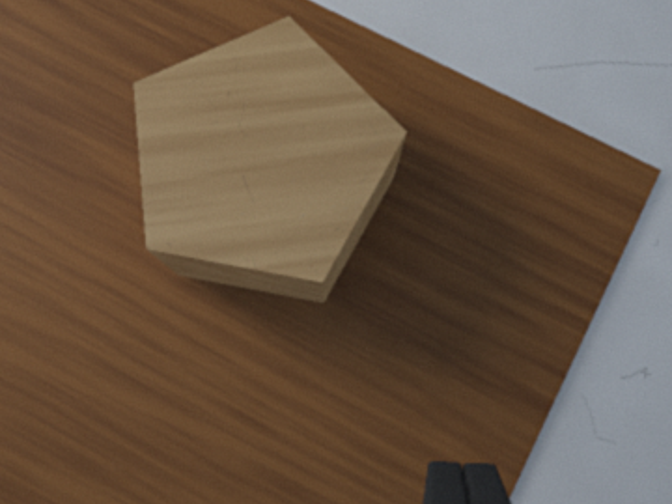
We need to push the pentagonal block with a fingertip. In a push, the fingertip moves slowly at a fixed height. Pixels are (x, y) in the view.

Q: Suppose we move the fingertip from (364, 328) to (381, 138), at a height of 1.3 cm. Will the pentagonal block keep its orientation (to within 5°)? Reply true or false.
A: false
